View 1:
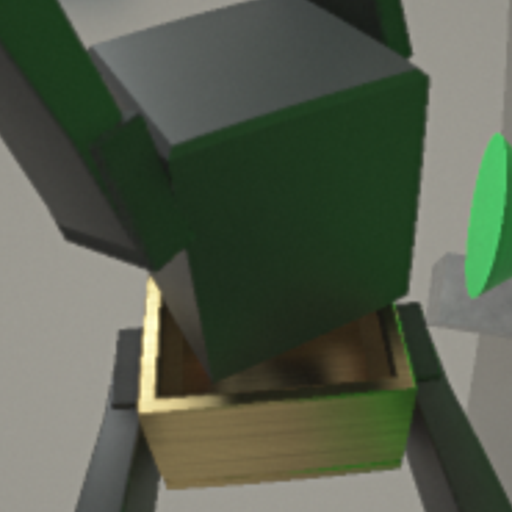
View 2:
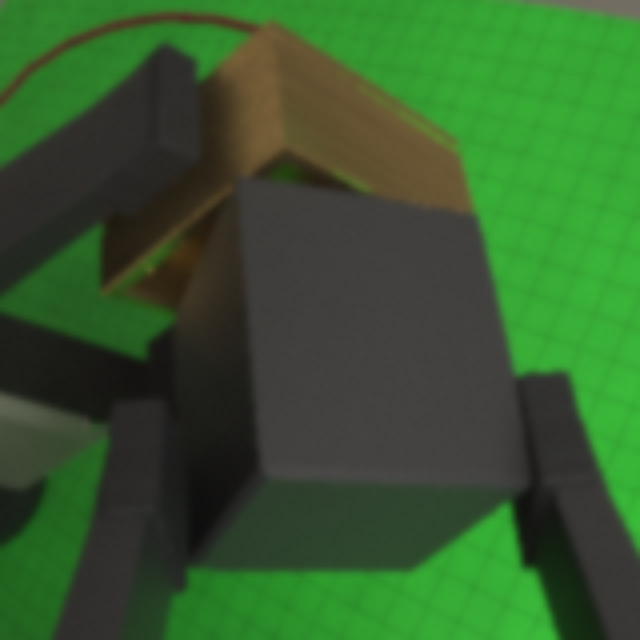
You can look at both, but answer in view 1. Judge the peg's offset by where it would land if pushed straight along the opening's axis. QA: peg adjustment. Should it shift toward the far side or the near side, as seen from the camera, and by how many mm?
Near side, 6.0 mm
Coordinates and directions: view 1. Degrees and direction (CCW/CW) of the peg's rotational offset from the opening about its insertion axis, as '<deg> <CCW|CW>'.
24 CCW
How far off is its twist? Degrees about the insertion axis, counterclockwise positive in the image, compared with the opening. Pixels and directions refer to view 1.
+24
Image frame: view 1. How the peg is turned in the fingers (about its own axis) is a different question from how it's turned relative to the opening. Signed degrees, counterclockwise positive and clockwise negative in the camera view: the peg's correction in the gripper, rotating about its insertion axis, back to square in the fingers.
23°
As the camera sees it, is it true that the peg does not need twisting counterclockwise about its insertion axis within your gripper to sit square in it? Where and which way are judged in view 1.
No
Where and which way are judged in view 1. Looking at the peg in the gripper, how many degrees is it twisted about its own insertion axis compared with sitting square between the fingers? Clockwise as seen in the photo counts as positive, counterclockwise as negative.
23°
